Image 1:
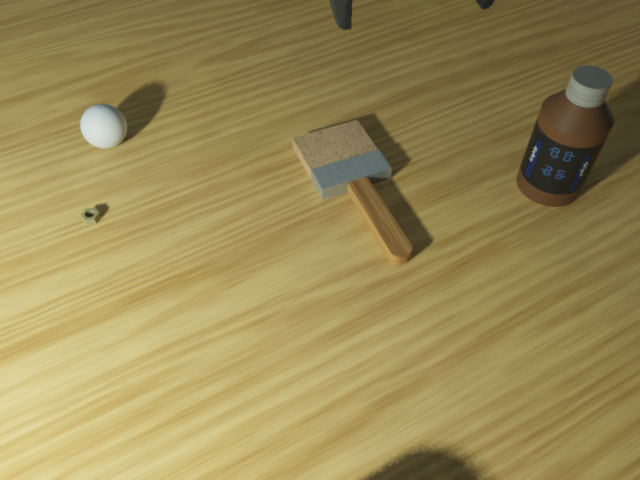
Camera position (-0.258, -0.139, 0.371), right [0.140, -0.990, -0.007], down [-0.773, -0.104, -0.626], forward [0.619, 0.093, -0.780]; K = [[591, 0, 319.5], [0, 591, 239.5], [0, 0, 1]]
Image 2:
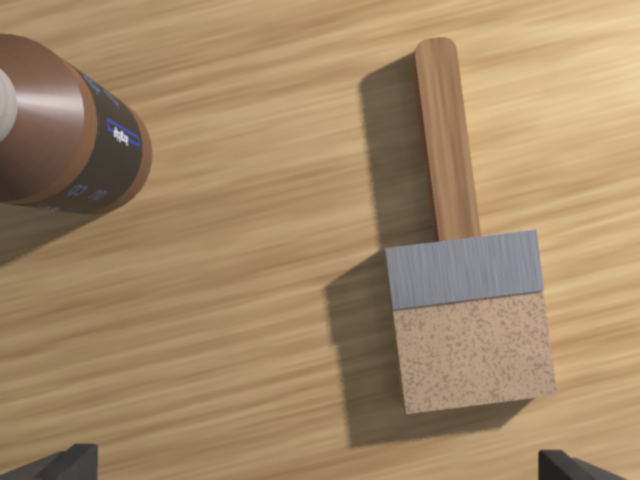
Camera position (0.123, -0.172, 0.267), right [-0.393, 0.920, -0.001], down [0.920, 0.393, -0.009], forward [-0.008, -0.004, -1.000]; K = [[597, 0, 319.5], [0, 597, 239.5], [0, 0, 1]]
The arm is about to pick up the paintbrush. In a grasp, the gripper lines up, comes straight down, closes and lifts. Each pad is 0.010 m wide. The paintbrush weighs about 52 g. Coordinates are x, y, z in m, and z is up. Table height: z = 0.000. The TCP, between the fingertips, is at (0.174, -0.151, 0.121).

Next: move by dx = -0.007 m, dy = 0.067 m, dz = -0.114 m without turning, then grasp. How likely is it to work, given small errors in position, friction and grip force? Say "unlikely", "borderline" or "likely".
unlikely
